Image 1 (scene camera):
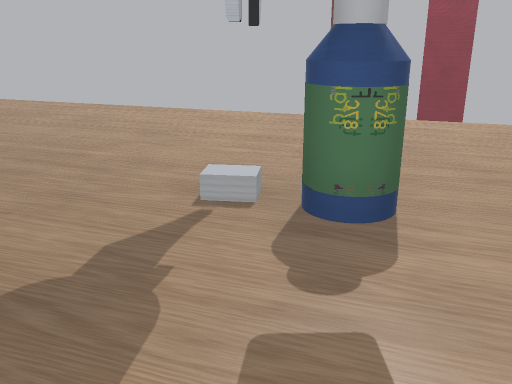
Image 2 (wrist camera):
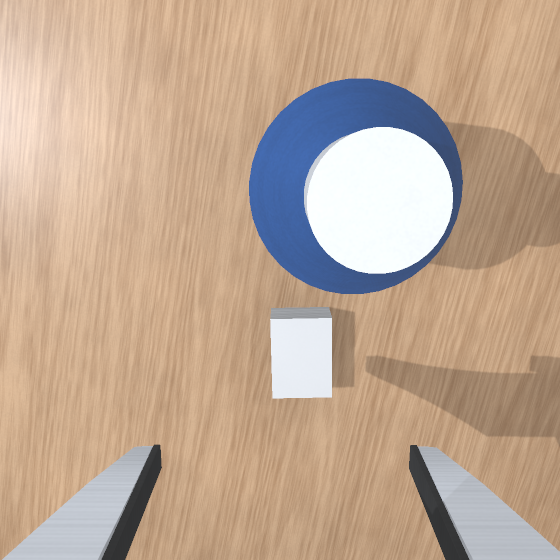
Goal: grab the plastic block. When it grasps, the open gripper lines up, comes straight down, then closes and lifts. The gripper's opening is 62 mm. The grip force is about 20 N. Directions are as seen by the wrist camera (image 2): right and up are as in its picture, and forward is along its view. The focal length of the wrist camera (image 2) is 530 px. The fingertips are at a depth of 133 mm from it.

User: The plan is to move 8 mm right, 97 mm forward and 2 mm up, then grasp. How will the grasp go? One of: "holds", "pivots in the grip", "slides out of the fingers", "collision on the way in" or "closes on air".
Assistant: holds

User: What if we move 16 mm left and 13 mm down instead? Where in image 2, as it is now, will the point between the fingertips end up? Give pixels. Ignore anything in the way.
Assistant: (223, 508)

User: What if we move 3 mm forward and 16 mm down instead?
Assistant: (284, 512)

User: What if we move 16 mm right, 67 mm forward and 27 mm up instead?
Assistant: (324, 323)

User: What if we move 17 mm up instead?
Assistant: (285, 386)

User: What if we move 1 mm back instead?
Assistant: (285, 456)

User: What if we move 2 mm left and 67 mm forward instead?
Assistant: (277, 396)

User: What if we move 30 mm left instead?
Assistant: (167, 455)
